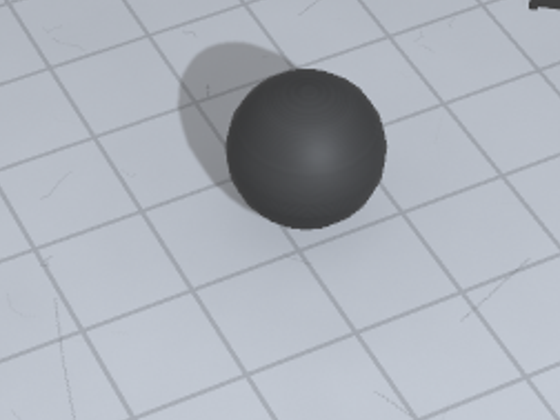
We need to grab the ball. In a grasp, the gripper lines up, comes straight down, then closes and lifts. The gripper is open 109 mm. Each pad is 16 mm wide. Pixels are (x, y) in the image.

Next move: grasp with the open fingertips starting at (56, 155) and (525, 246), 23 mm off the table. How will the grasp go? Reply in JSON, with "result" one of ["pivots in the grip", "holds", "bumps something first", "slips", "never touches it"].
{"result": "slips"}
